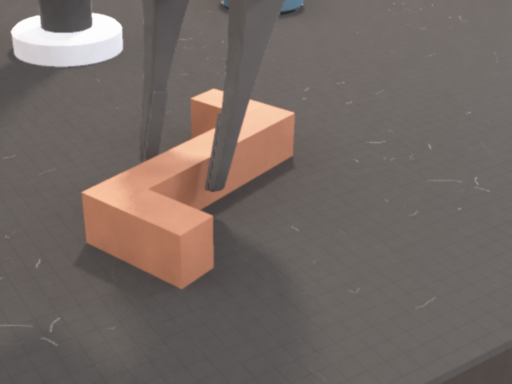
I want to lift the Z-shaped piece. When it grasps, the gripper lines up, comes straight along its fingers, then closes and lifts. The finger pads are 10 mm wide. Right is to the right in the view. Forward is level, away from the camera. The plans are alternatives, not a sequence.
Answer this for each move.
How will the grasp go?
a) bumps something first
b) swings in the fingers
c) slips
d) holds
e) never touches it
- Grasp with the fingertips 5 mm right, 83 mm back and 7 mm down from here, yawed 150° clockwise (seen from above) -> c
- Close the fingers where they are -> d
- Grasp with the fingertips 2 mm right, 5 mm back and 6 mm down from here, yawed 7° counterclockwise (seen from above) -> d
